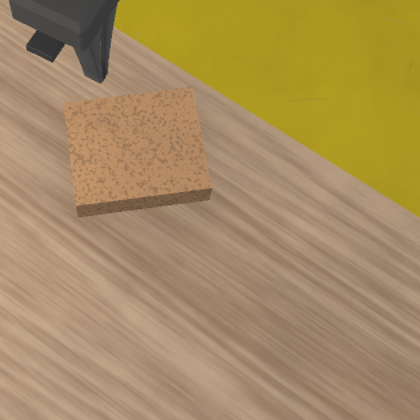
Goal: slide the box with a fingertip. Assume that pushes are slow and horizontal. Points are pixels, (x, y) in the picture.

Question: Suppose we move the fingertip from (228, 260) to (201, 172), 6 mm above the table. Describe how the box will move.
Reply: It slides, and turns counterclockwise by about 20° (seen from above).
